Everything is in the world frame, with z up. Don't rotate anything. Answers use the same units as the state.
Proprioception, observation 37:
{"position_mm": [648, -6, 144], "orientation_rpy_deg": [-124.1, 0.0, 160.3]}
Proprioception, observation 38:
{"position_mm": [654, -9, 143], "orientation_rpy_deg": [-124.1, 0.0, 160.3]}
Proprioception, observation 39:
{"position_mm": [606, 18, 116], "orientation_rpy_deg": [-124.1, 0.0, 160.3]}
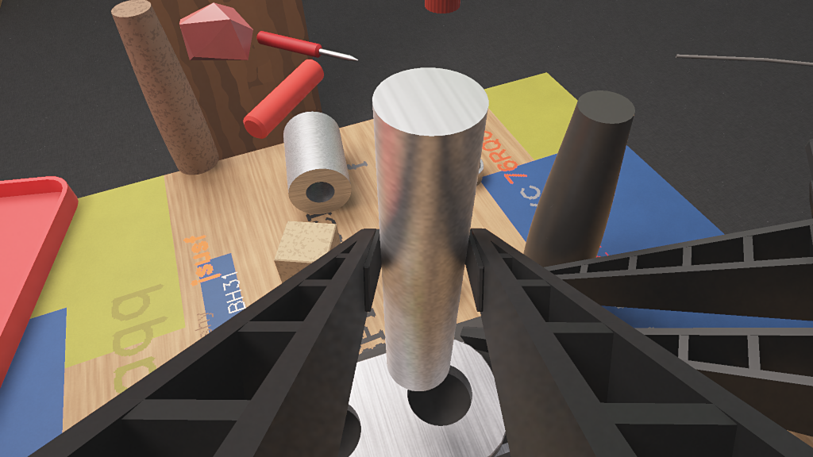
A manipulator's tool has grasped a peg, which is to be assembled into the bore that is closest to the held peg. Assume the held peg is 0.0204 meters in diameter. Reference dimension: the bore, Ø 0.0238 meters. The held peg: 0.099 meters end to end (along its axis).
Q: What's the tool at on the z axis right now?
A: 116
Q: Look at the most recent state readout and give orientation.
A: [-124.1, 0.0, 160.3]
